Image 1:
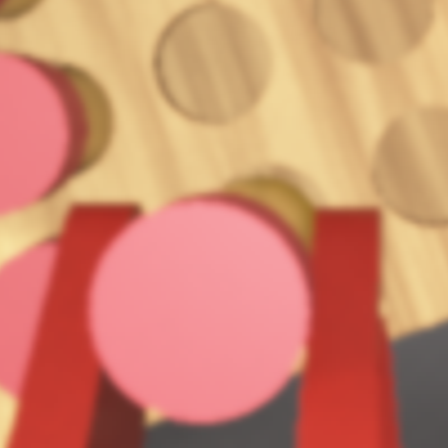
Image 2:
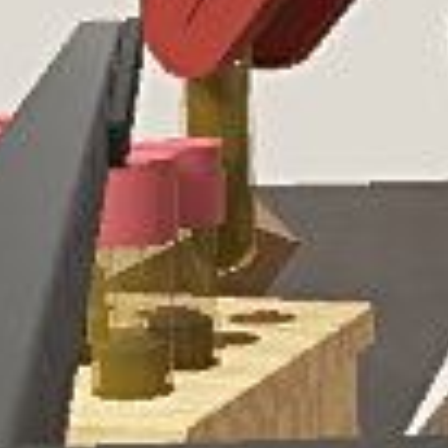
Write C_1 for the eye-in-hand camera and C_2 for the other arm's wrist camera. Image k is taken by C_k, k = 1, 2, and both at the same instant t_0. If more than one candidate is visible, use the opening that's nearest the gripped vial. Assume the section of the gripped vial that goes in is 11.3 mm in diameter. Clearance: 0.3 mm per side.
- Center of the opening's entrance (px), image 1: (271, 223)
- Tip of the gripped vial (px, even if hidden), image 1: (266, 233)
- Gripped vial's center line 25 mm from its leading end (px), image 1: (243, 259)
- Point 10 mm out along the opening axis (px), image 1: (264, 233)
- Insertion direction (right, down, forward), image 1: [0.09, -0.01, 1.00]
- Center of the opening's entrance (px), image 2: (223, 339)
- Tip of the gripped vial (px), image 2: (222, 271)
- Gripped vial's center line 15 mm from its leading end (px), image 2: (219, 175)
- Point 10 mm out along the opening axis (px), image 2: (222, 275)
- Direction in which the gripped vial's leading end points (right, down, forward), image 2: [0.03, 1.00, 0.03]
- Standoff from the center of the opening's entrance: 10.6 mm
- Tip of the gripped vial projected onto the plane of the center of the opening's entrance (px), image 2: (224, 339)
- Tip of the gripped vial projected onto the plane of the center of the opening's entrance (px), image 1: (273, 223)
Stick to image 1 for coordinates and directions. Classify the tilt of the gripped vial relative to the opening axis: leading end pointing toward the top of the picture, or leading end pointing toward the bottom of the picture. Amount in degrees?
1 degree down
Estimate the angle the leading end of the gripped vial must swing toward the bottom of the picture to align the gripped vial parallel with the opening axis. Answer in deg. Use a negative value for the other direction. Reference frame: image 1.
-1
